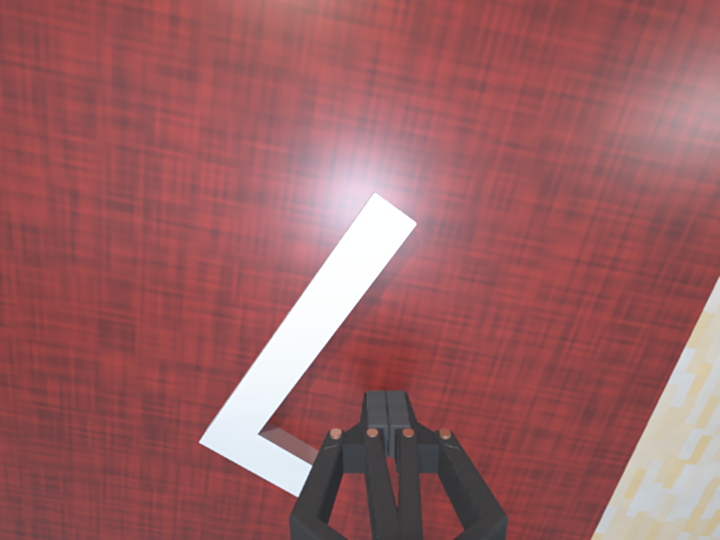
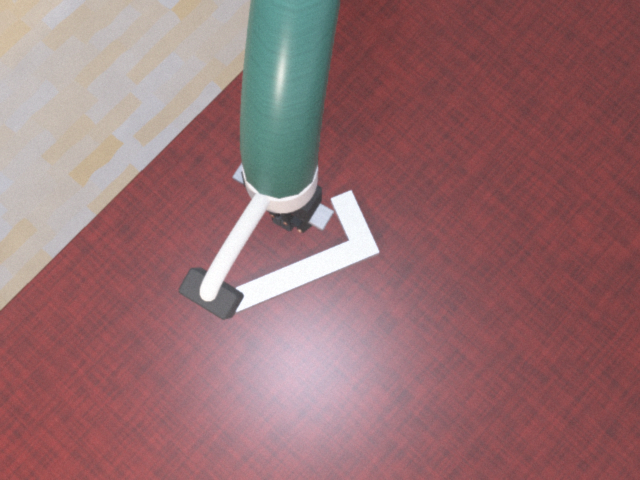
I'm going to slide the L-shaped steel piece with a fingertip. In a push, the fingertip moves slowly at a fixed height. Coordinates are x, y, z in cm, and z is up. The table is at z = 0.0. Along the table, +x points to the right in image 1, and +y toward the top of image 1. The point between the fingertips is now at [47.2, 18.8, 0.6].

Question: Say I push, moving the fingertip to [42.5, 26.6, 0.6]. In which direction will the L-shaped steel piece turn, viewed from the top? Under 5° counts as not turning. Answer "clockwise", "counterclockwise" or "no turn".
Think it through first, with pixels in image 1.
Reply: The push goes from [385, 404] to [285, 255].
In image 1, it goes mostly up.
The center of mass is at [296, 368].
The push's line passes right of the center of mass.
Pushing up, right of the center of mass, turns it counterclockwise.
Answer: counterclockwise

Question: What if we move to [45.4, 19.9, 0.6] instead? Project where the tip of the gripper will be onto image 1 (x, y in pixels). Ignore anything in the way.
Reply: [350, 387]

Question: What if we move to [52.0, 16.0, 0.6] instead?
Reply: [476, 452]

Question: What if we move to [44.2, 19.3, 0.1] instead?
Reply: [327, 391]
